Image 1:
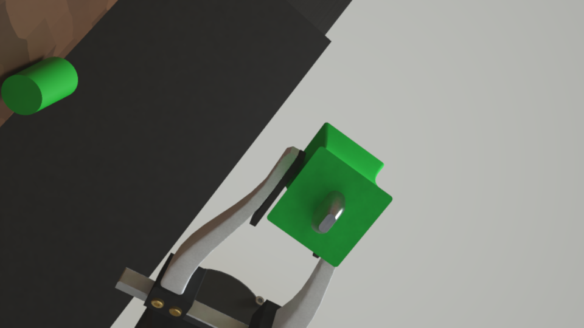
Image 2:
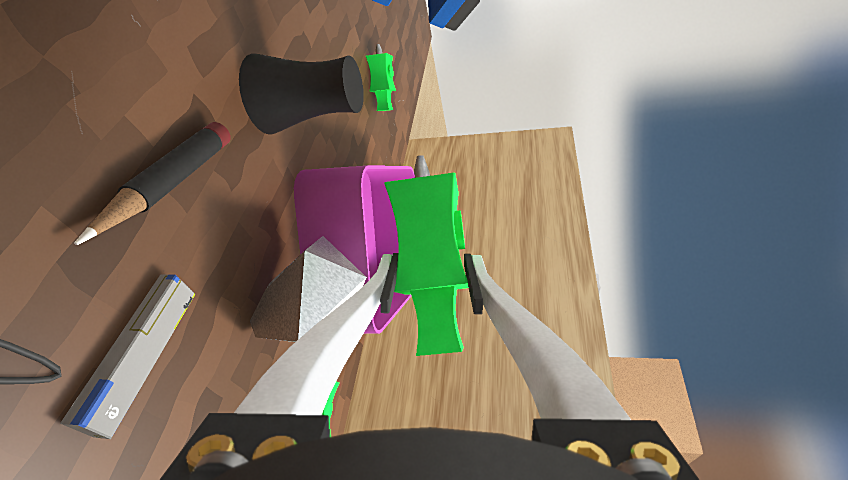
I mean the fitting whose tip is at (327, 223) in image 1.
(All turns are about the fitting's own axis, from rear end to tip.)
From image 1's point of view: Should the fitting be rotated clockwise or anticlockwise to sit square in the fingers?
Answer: anticlockwise
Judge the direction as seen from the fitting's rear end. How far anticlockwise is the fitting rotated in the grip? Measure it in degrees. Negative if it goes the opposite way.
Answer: 6.3
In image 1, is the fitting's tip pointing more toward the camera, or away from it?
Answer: toward
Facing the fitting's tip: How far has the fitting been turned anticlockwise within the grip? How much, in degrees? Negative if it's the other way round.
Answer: -6.3
